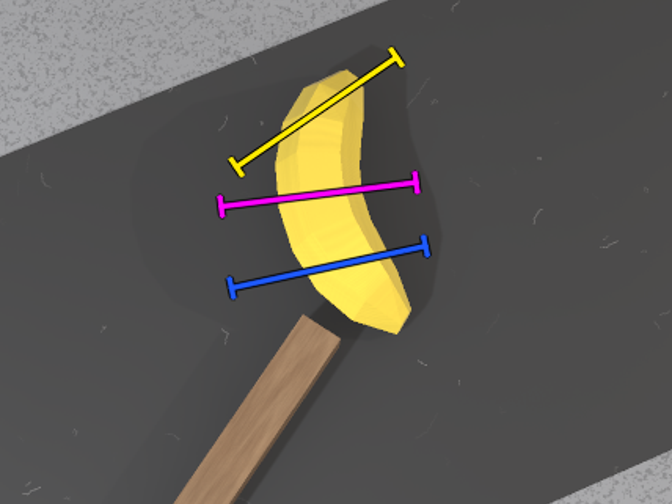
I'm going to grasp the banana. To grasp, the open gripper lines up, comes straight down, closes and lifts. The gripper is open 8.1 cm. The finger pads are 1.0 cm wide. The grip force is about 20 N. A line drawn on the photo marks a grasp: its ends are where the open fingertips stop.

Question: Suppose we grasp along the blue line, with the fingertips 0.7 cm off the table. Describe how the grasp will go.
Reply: It's held firmly, and lifts cleanly.
